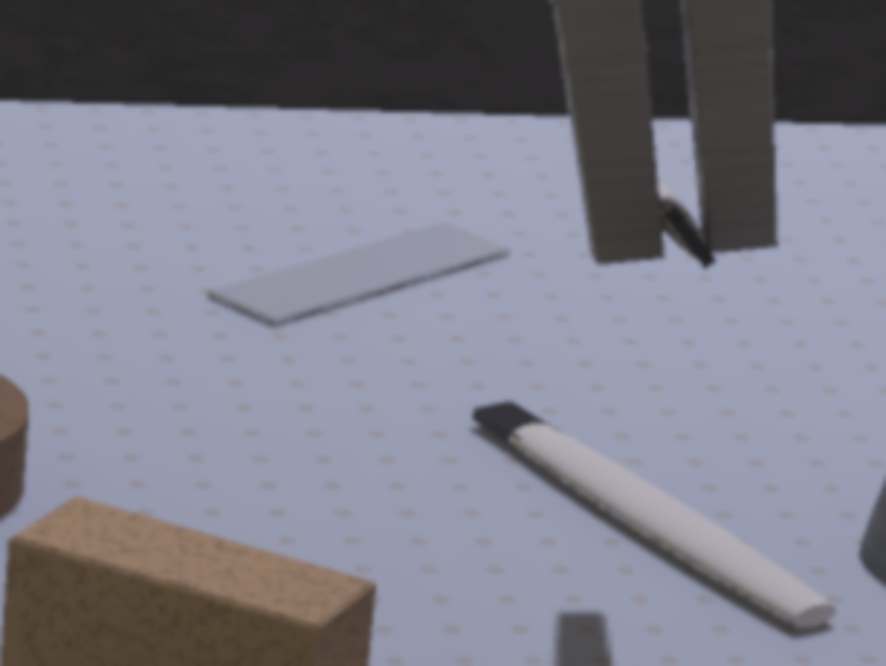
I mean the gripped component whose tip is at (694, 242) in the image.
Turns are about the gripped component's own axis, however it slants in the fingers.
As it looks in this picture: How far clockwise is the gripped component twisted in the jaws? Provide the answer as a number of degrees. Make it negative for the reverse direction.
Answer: -31
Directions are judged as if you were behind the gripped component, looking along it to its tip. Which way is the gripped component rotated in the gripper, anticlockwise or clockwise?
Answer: clockwise
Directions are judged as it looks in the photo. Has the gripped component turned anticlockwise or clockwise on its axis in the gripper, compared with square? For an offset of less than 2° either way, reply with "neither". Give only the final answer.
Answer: anticlockwise
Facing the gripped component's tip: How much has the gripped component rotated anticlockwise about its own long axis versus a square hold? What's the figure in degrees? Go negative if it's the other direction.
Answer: 31
